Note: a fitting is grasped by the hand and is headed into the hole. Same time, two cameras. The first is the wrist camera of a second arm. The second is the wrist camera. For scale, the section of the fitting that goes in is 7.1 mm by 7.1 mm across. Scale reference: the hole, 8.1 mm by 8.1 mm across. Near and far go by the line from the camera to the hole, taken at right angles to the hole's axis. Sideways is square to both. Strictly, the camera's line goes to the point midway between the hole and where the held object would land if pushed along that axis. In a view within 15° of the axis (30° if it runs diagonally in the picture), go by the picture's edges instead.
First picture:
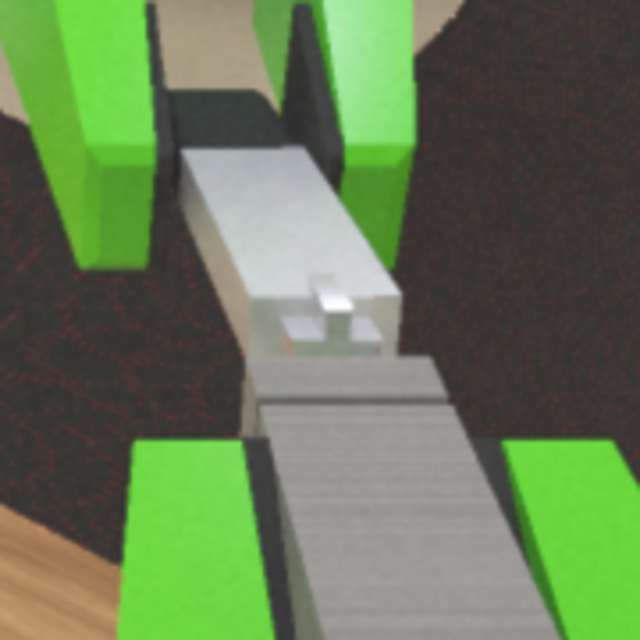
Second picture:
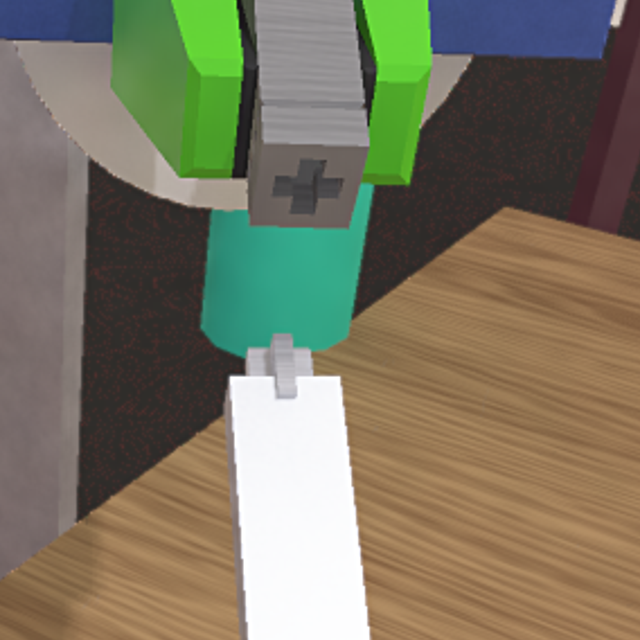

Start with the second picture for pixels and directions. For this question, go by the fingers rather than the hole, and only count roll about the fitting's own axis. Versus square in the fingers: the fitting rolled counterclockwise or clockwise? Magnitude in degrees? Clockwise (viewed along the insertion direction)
0.1 degrees clockwise
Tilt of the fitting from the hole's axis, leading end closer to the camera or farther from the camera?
closer
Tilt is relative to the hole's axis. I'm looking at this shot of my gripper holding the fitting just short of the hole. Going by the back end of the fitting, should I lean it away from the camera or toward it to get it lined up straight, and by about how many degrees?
Toward the camera, 3.7°
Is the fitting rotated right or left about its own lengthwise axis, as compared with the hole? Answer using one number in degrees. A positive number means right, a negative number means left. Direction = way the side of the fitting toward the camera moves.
0.0
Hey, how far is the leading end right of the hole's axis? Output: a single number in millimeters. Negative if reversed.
-4.8
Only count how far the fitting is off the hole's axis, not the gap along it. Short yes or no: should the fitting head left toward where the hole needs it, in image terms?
No
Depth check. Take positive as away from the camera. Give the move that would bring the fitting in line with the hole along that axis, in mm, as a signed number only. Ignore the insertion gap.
-2.6
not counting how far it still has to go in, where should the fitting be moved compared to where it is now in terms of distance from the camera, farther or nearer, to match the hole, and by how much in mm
nearer, 2.6 mm
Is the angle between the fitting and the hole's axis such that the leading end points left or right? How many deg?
1.1 degrees left
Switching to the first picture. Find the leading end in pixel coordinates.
(336, 351)
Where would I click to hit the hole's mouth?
(330, 440)
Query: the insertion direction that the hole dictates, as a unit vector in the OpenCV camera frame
[0.00, 0.49, -0.87]
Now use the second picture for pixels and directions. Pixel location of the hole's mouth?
(307, 187)
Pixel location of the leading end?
(277, 353)
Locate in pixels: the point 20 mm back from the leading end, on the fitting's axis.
(290, 503)
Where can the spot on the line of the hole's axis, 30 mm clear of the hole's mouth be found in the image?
(323, 381)
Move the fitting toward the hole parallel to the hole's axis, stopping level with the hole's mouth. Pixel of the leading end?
(268, 209)
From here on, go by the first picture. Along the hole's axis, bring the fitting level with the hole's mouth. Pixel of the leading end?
(386, 485)
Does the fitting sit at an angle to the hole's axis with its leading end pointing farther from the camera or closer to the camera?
closer
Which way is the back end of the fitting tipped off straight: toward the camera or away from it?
The back end is tipped away from the camera.
